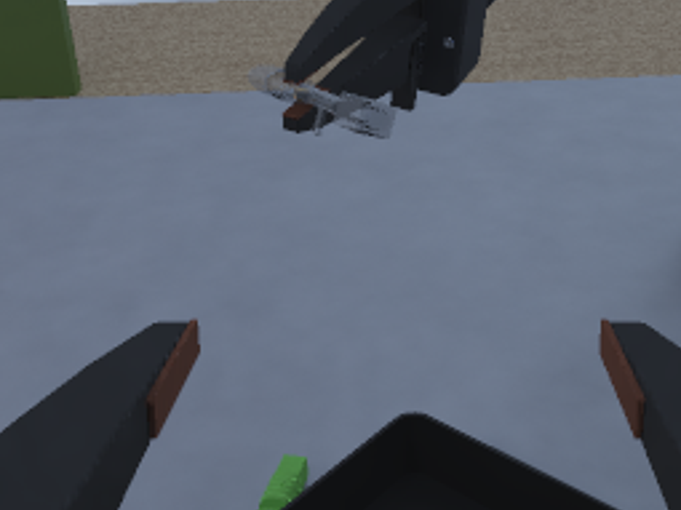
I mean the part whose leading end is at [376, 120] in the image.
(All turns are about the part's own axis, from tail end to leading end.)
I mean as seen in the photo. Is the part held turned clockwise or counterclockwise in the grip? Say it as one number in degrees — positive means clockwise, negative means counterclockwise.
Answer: 22.2

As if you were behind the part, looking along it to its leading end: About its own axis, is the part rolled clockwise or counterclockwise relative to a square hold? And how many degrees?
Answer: 22.2° counterclockwise

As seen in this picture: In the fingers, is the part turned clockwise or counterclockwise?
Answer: clockwise

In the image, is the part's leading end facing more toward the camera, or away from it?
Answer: toward

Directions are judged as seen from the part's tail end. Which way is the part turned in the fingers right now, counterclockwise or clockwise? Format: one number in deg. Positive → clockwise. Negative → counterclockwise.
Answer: -22.2
